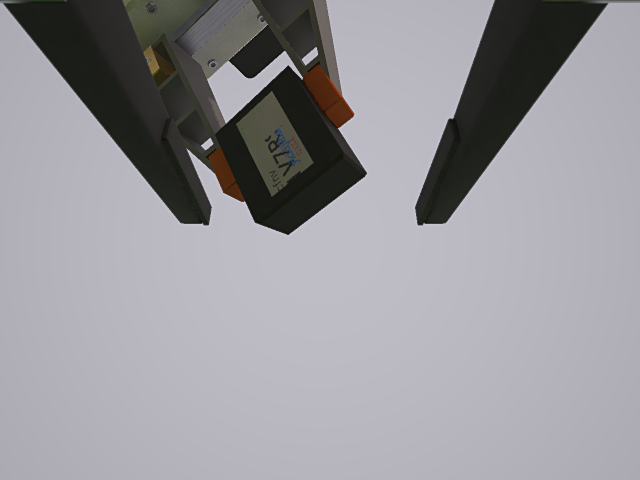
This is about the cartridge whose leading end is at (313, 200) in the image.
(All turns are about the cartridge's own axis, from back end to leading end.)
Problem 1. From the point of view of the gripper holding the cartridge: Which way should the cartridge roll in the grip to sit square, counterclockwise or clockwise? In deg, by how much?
counterclockwise, 3.1°
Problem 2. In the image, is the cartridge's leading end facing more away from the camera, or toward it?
toward
